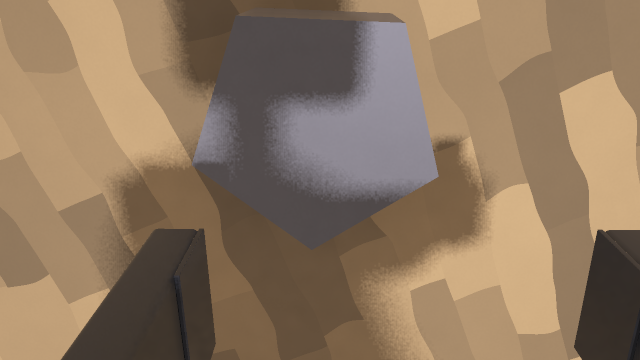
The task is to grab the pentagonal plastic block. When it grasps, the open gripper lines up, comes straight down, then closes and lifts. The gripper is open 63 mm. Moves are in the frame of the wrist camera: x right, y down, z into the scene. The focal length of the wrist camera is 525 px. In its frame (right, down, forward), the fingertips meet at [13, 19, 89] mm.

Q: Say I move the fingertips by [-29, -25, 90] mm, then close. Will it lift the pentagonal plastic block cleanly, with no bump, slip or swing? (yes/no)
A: no

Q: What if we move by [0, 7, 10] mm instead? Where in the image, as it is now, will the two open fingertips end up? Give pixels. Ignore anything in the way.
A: [221, 314] and [557, 316]

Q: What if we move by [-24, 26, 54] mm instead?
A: [165, 343] and [396, 345]

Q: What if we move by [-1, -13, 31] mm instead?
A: [235, 204] and [513, 205]
